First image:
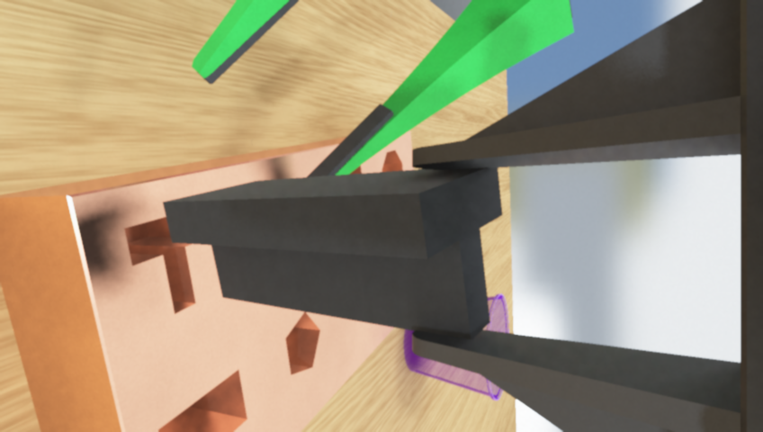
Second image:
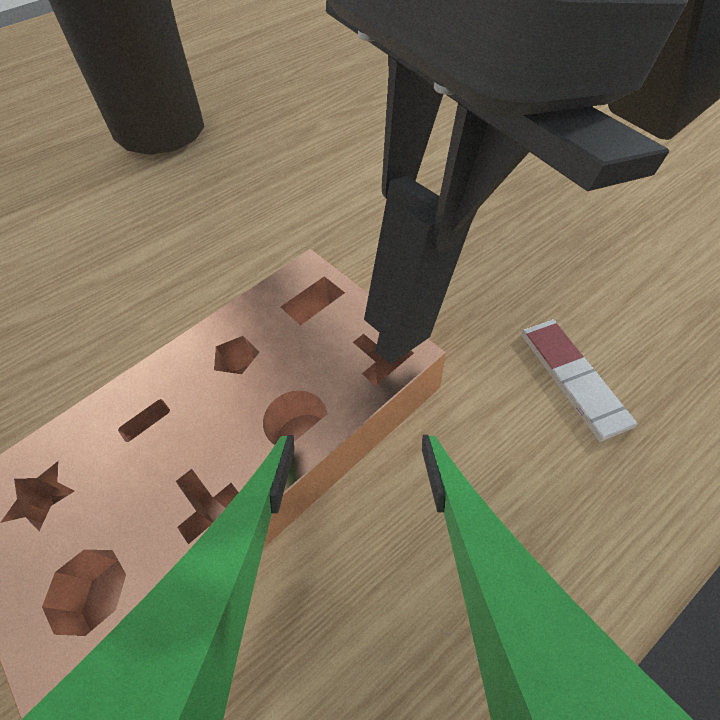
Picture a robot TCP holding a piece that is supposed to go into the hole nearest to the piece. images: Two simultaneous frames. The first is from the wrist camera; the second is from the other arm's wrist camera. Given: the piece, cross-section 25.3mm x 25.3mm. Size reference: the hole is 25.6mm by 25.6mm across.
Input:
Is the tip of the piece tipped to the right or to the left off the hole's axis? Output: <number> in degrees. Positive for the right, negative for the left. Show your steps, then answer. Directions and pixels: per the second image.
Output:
Tip at (389, 332)
50 mm back along its center line: (414, 235)
If it were straight, that would be at (388, 245)
The difference has a component of 27.7 px to the right
At about 2.9 px/mm, that's 27.7 / 2.9 = 9.6 mm
Its back end leans asin(9.6 / 50) = 11° that way, so its tip points to the left
=> -11
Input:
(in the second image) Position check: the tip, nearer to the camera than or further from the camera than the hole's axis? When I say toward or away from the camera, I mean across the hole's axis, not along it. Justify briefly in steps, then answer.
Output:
The second image: tip at (389, 332), hole at (376, 353)
The first image: tip at (224, 242), hole at (176, 263)
Let g be the gap along the axis, d the offset away from the second image's camera, and s the offset to the right in the second image
s ≈ 6.5 mm
In the second image it looks 8.4 mm out along the axis: 0.56 g + 0.83 d - 0.02 s = 8.4
In the first image it looks 10.0 mm out along the axis: 0.67 g - 0.28 d - 0.68 s = 10.0
Solving: g = 20.1 mm, d = -3.3 mm
=> nearer
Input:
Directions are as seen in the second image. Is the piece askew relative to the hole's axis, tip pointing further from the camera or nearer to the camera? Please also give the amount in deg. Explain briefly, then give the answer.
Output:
Tip at (389, 332)
50 mm back along its center line: (414, 235)
If it were straight, that would be at (388, 245)
The difference has a component of 11.2 px further from the camera
At about 2.0 px/mm, that's 11.2 / 2.0 = 5.6 mm
Its back end leans asin(5.6 / 50) = 6° that way, so its tip points nearer to the camera
=> nearer, 6°
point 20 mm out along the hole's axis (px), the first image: (235, 266)
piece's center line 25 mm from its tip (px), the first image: (295, 246)
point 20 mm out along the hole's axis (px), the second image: (374, 327)
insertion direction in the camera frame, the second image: [0.06, 0.55, 0.83]
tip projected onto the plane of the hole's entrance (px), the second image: (390, 358)
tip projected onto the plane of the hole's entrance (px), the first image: (164, 240)
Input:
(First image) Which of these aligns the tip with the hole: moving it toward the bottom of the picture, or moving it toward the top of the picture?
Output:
down
